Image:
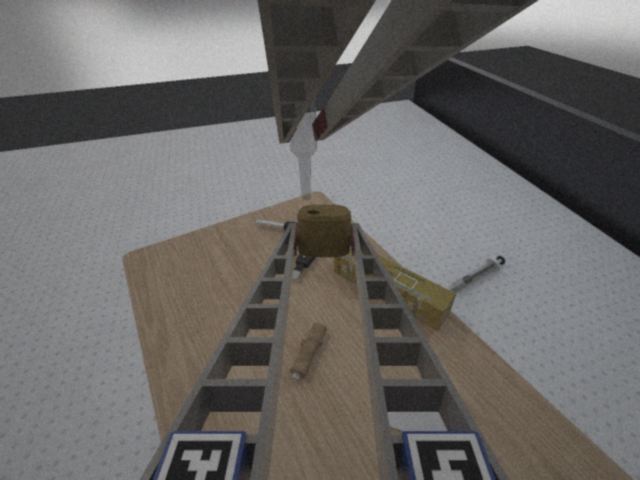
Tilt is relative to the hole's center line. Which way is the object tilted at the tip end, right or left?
Right
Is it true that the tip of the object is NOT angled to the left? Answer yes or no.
yes
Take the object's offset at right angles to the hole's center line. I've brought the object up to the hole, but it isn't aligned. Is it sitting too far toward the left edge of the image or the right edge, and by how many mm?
The left edge, 3.0 mm
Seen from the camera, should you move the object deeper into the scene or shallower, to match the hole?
Deeper
